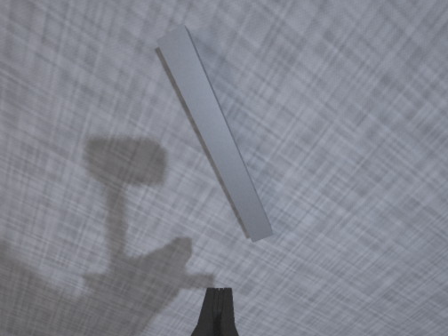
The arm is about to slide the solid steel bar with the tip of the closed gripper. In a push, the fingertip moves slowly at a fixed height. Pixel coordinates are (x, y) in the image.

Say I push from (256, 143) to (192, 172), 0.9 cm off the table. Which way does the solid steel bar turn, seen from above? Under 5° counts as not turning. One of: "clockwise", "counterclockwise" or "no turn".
clockwise
